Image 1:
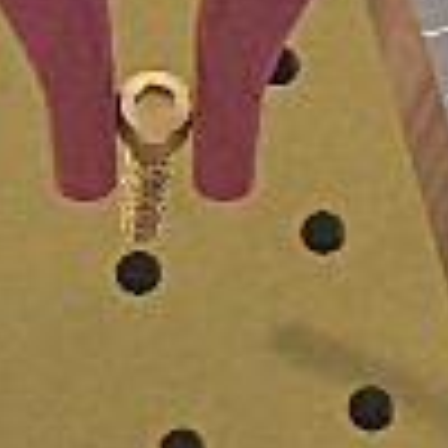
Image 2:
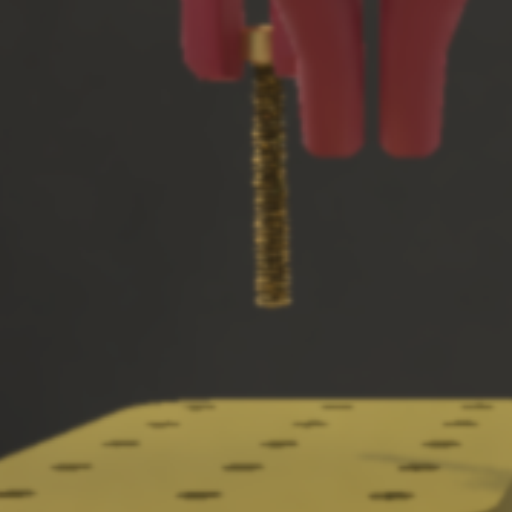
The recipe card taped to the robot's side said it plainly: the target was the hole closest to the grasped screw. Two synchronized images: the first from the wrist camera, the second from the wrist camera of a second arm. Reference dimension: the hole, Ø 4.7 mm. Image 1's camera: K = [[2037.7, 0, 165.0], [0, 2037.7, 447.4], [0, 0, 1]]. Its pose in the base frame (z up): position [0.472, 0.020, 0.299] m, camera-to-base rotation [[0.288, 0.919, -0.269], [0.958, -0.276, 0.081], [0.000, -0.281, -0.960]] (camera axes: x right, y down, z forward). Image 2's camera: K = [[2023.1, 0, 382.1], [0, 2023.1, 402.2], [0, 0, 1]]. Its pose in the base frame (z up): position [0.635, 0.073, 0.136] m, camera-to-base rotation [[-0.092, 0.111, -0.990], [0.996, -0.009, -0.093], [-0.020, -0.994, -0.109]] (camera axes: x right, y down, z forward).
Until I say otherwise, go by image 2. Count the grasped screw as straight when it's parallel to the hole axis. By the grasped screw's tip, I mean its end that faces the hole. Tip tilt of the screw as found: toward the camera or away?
As found, the tip is tilted 6° away from the camera.
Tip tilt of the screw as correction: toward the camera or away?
As correction, the tip should be tilted 6° toward the camera.
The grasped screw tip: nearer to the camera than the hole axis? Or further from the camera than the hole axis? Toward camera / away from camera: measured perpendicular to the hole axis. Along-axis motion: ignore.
Nearer
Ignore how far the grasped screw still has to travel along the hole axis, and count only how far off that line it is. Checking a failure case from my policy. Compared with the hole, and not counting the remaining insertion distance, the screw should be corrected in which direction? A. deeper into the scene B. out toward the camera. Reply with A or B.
A
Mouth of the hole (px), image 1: (138, 273)
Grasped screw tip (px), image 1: (141, 224)
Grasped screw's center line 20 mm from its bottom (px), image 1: (149, 153)
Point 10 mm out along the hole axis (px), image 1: (137, 235)
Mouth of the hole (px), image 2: (279, 444)
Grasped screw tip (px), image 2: (273, 303)
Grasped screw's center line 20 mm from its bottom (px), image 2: (269, 130)
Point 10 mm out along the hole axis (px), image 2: (277, 359)
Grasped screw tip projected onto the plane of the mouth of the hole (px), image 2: (277, 446)
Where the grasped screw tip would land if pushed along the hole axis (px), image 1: (143, 288)
